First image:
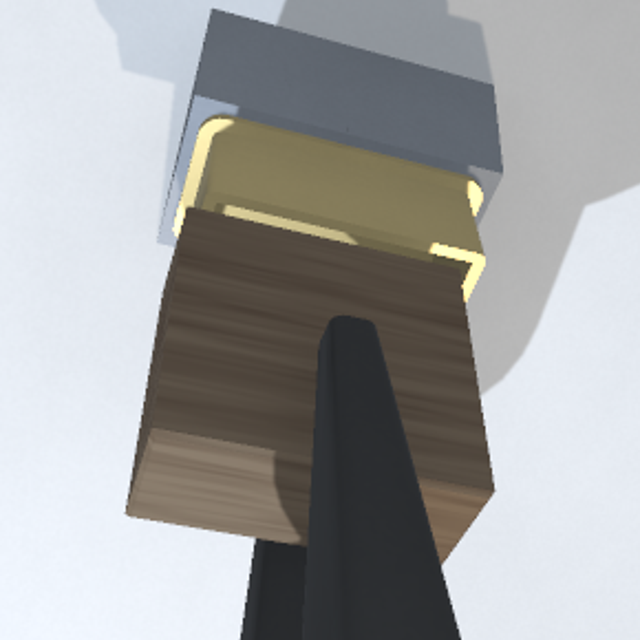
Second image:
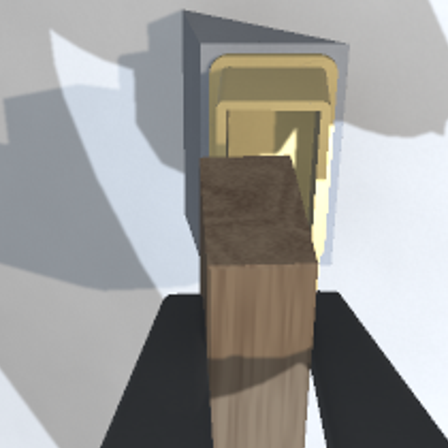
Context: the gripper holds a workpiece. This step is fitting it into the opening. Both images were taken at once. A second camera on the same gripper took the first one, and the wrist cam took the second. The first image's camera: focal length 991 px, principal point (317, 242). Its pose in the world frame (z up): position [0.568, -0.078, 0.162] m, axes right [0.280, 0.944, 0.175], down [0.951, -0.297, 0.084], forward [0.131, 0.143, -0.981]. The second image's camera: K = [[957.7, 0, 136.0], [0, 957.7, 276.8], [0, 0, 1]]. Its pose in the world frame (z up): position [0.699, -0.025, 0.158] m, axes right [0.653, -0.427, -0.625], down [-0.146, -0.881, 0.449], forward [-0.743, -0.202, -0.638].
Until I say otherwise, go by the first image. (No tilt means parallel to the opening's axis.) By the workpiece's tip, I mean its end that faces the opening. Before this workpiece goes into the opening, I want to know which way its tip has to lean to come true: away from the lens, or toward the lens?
Away from the lens
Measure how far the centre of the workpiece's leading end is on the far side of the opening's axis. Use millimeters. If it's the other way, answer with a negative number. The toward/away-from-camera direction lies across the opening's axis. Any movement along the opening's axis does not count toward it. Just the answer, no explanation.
-6
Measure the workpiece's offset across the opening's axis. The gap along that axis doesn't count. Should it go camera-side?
No.
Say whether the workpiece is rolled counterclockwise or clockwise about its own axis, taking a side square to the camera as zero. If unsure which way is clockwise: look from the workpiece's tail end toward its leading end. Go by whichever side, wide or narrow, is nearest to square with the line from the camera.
clockwise
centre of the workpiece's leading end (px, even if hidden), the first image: (309, 277)
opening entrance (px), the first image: (330, 278)
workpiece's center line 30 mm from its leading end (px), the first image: (307, 472)
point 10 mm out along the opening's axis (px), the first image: (333, 326)
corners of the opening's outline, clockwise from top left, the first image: (216, 202), (473, 262), (432, 345), (189, 293)
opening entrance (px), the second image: (269, 204)
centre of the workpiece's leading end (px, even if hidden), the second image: (242, 245)
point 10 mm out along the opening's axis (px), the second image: (269, 233)
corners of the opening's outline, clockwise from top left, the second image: (226, 109), (321, 110), (308, 289), (224, 286)
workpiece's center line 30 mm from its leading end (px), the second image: (256, 351)
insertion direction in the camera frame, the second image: [0.11, -0.55, 0.83]
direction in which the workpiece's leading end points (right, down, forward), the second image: [0.02, -0.55, 0.84]
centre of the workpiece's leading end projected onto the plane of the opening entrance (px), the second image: (243, 225)
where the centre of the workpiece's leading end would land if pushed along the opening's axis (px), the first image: (308, 245)
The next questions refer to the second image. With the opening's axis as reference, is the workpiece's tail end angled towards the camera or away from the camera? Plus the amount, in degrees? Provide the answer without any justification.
0 degrees
